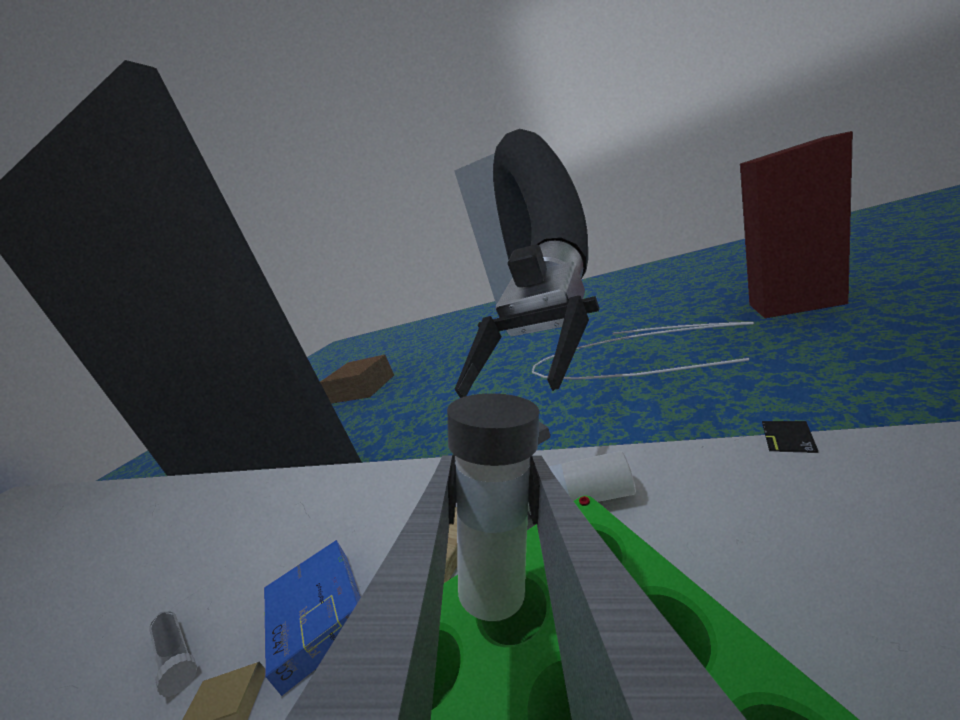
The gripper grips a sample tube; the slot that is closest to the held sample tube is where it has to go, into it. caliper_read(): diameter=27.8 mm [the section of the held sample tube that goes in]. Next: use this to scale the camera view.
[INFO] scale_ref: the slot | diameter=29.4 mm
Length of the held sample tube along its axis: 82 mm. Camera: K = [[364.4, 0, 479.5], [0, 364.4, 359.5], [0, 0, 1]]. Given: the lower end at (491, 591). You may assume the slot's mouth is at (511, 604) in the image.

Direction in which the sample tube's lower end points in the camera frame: [0.00, 0.97, 0.25]
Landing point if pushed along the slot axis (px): (499, 609)
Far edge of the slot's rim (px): (499, 577)
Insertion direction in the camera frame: [0.31, 0.89, 0.33]
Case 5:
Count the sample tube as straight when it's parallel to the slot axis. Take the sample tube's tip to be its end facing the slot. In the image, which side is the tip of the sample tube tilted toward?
Left
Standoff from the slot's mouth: 11 mm
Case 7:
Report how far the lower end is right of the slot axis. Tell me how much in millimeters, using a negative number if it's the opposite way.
-6
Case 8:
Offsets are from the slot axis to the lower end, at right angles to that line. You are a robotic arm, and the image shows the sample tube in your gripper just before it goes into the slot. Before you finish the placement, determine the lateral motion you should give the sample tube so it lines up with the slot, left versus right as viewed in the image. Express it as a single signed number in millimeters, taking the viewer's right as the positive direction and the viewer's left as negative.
+6 mm
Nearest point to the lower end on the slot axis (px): (504, 586)
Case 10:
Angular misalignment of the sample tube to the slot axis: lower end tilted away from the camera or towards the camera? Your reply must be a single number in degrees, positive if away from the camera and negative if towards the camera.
0
